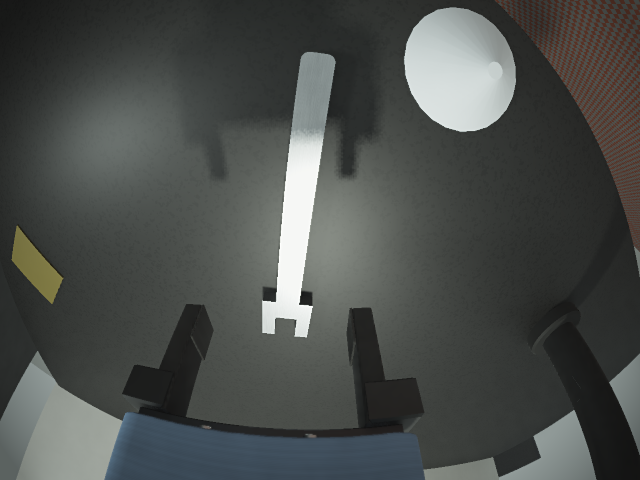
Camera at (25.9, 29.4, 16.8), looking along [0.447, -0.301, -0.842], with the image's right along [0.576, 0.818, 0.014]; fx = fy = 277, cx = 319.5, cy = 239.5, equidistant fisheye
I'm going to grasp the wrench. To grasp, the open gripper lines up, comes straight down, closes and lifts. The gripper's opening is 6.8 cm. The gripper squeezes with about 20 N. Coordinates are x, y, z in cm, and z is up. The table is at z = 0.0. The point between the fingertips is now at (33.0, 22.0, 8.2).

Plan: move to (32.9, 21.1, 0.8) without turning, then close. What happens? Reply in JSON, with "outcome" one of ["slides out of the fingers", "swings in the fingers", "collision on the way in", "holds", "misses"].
{"outcome": "holds"}

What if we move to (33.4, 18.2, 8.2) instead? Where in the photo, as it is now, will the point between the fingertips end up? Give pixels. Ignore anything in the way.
(229, 348)

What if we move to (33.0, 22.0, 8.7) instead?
(275, 330)
